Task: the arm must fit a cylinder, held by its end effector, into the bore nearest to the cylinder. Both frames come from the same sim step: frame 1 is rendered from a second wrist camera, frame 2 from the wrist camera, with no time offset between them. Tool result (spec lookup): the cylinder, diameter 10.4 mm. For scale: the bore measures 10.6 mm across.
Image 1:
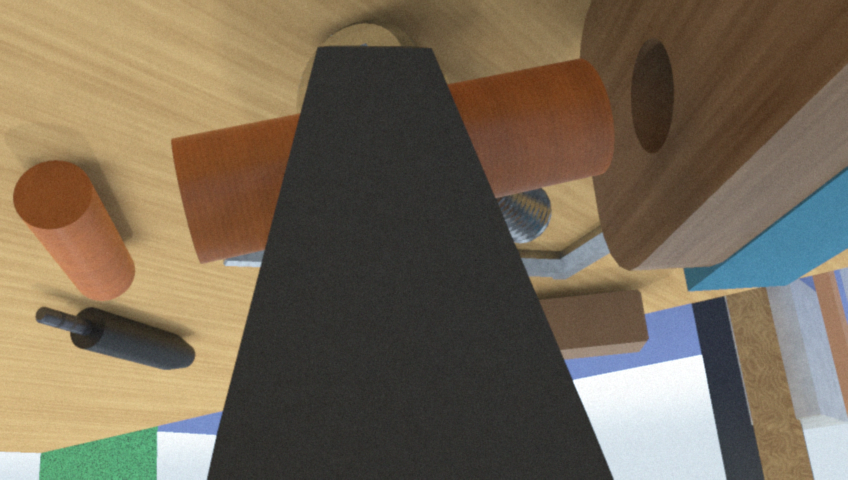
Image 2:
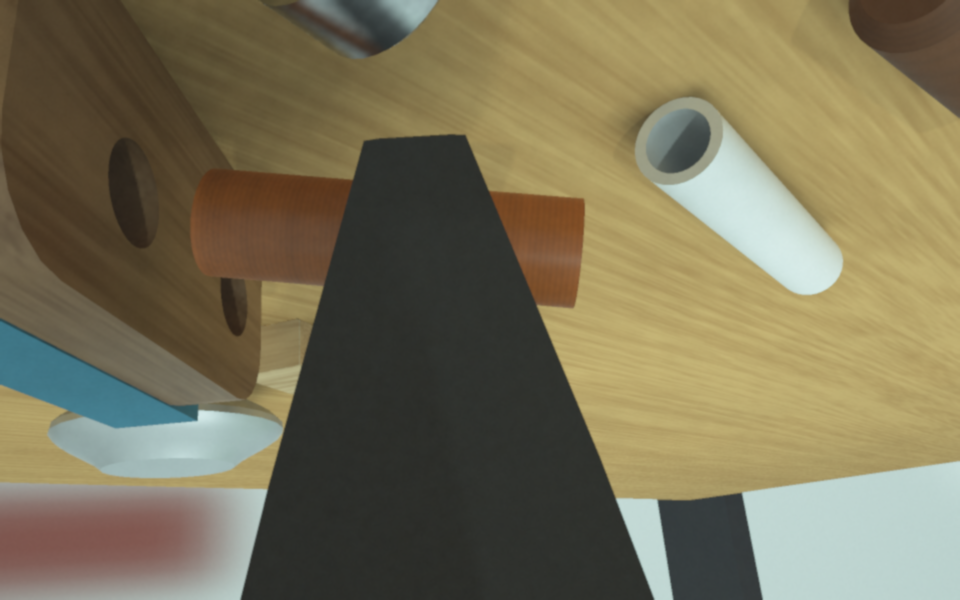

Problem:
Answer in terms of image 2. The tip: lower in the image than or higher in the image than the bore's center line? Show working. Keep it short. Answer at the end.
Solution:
Tip at [213, 222], bore at [135, 193]
Gap along the axis ≈ 7.0 mm
Pushed straight in, it lands at [142, 229]
Its miss has a component of 36.0 px toward the bottom of the picture
Scale that way ≈ 10.55 px/mm
Offset = 36.0 / 10.55 = 3.4 mm
=> lower
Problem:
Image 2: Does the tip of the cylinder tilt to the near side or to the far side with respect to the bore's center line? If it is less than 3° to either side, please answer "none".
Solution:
far side
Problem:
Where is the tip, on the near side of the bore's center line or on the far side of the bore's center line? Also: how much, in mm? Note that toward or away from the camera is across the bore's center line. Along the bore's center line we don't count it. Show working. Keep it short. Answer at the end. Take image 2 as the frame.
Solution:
Image 2: tip at [213, 222], bore at [135, 193]
Image 1: tip at [587, 117], bore at [651, 96]
Let g be the gap along the axis, d the offset away from image 2's camera, and s the offset downward in image 2
s ≈ 3.4 mm
In image 2 it looks 6.5 mm out along the axis: 0.92 g + 0.39 d - 0.01 s = 6.5
In image 1 it looks 1.6 mm across the axis (down is positive): -0.84 d + 0.54 s = 1.6
Solving: g = 7.0 mm, d = 0.3 mm
=> far side, 0.3 mm
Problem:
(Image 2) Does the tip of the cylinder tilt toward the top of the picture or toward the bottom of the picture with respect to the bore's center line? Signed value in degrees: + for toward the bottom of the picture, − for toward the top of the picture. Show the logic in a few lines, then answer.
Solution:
Tip at [213, 222]
30 mm back along its center line: [523, 249]
If it were straight, that would be at [523, 194]
The difference has a component of 52.8 px toward the bottom of the picture
At about 10.5 px/mm, that's 52.8 / 10.5 = 5.0 mm
Its rear end leans asin(5.0 / 30) = 10° that way, so its tip points toward the top of the picture
=> -10
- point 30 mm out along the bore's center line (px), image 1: [324, 107]
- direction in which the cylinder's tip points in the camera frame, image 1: [0.96, -0.22, 0.19]
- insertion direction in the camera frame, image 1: [0.99, -0.05, 0.12]
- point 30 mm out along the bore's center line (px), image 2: [447, 165]
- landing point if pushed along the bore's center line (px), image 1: [663, 114]
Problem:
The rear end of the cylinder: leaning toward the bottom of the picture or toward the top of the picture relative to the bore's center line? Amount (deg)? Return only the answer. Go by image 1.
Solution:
down, 9°
